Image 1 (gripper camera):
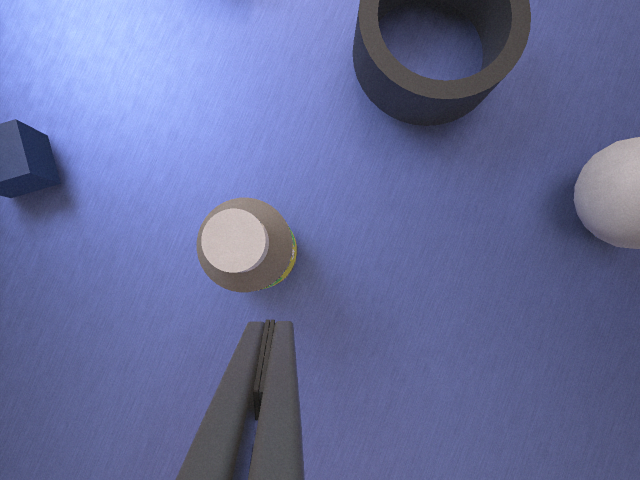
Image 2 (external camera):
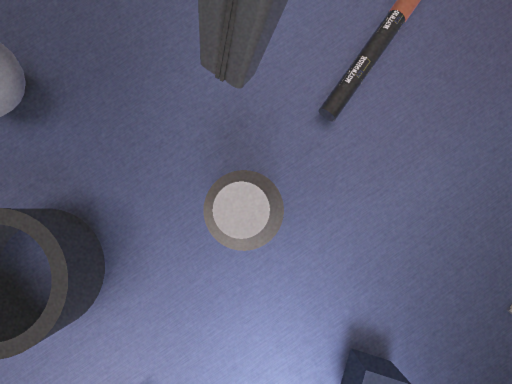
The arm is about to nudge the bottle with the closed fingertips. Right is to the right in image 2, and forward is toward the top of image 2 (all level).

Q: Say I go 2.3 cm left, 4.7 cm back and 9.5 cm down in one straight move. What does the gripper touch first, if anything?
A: The bottle
